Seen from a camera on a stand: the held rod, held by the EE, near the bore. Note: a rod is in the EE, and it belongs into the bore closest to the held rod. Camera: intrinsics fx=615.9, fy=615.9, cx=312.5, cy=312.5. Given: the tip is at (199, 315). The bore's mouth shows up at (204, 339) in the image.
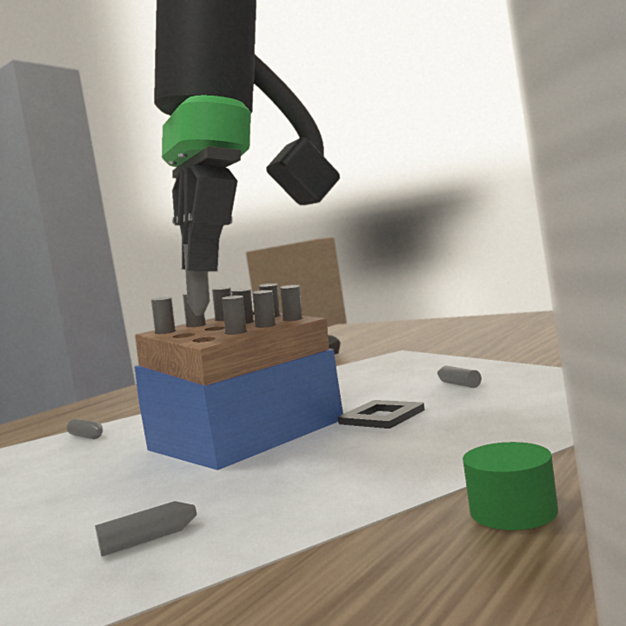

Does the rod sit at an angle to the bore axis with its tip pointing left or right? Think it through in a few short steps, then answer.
Tip at (199, 315)
20 mm back along its center line: (197, 282)
If it were straight, that would be at (196, 282)
The difference has a component of 1.3 px right
At about 1.67 px/mm, that's 1.3 / 1.67 = 0.8 mm
Its tail end leans asin(0.8 / 20) = 2° that way, so its tip points left
=> Left
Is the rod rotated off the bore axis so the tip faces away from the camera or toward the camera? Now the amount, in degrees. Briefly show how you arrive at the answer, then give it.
If it were straight, the rod would be seen about 81° from end-on
It's seen about 83° from end-on
Its tail end leans 83 - 81 = 2° away from the camera, so its tip points toward the camera
=> Toward, 2°
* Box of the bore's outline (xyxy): [192, 337, 215, 342]
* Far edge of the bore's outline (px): (203, 337)
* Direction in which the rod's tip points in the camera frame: [0.04, 0.99, 0.13]
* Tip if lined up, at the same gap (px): (201, 314)
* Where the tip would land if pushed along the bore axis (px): (202, 339)
